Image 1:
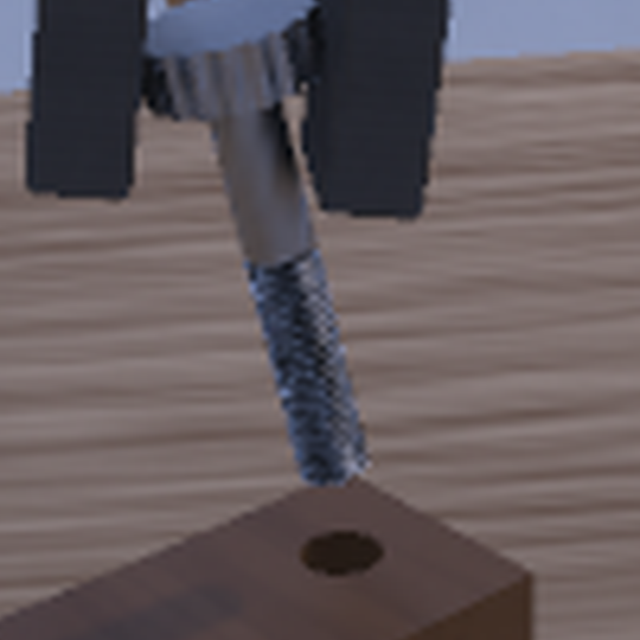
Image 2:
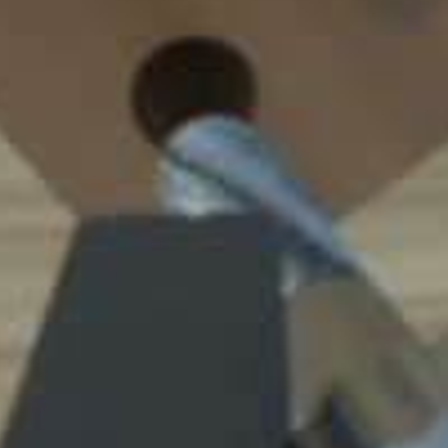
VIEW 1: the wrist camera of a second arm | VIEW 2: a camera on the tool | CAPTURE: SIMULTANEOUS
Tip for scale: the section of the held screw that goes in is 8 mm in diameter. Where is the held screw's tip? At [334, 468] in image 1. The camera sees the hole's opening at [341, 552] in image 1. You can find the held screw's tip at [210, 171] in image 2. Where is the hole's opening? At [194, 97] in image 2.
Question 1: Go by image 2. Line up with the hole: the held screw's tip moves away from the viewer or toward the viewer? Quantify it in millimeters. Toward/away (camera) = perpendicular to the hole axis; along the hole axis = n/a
Toward, 1.8 mm
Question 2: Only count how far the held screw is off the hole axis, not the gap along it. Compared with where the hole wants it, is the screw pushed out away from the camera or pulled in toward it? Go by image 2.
Pushed out
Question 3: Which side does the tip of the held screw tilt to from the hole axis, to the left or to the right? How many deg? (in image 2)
Left, 9.7°
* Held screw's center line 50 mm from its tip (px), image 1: [226, 38]
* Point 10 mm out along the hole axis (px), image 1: [337, 473]
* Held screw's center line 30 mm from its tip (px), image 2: [351, 367]
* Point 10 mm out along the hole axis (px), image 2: [206, 149]
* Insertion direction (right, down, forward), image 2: [-0.18, -0.44, 0.88]
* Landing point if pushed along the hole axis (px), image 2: [199, 121]
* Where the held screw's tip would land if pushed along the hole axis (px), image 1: [338, 544]
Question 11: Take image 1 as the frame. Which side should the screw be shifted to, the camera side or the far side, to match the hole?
The camera side, 1.7 mm.
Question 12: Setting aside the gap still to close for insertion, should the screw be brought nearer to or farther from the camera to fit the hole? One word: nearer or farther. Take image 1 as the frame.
nearer
